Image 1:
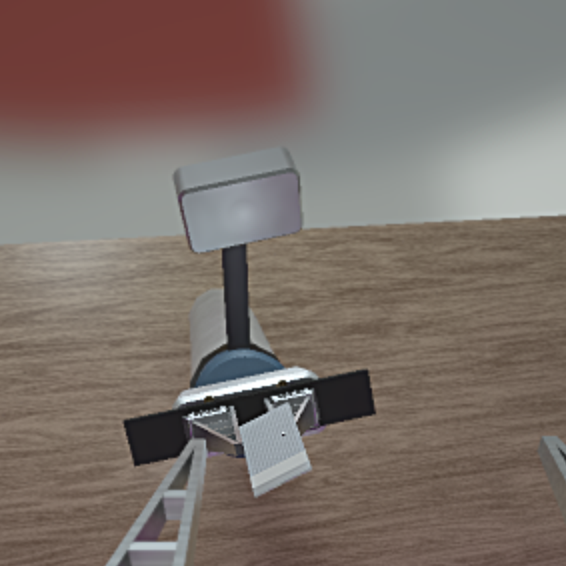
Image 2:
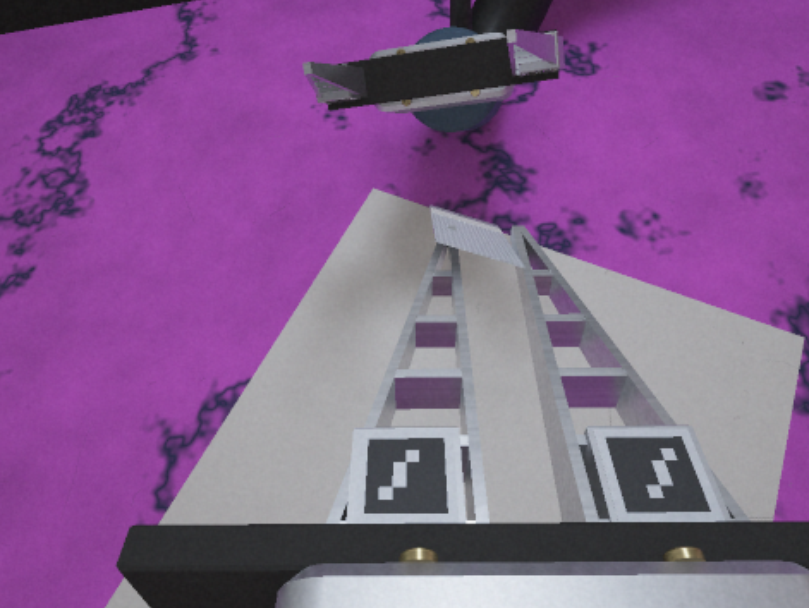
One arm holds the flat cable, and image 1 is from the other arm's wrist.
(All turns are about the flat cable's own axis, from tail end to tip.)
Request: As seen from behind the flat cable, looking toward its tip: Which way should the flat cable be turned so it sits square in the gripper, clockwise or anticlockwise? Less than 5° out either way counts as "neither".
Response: anticlockwise
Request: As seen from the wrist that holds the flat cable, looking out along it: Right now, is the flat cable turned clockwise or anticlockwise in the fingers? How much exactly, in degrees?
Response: clockwise, 18°
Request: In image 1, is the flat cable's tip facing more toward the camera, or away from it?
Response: toward
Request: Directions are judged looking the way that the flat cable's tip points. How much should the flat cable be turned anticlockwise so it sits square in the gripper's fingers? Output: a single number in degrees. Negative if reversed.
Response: 18
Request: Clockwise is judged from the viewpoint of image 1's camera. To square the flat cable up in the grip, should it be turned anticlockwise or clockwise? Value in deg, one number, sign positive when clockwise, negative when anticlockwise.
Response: 18
